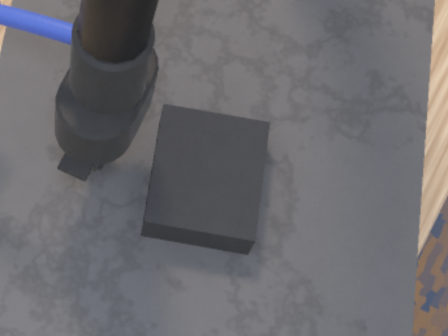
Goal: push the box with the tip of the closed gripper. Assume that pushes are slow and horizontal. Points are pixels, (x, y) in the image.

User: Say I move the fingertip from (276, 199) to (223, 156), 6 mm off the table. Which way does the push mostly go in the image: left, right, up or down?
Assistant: left

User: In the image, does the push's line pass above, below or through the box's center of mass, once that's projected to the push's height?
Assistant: Above it

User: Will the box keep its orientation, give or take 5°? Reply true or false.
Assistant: false
